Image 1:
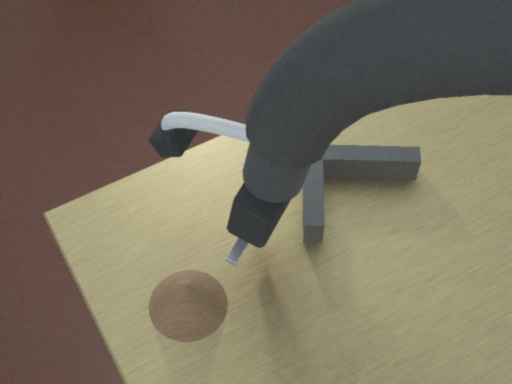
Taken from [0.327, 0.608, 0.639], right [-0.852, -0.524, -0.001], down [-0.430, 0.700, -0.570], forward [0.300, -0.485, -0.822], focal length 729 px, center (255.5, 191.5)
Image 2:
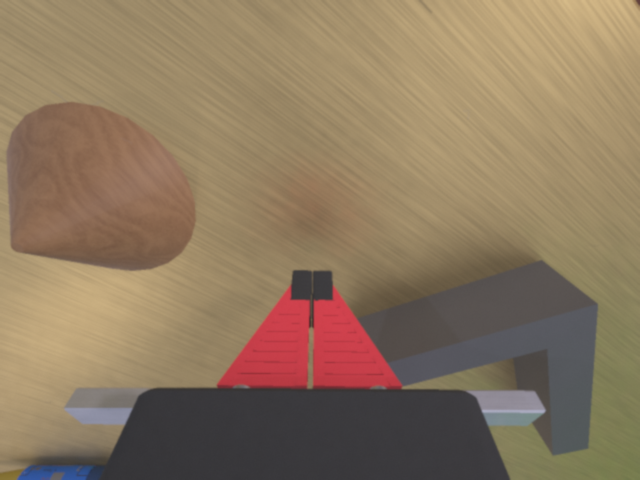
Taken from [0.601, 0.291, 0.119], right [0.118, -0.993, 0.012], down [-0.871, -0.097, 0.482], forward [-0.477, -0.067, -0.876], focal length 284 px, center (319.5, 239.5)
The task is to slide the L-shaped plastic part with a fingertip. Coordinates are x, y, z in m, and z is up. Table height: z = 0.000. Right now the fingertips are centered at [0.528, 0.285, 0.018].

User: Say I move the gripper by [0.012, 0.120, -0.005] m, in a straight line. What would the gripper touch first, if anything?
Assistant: The cone
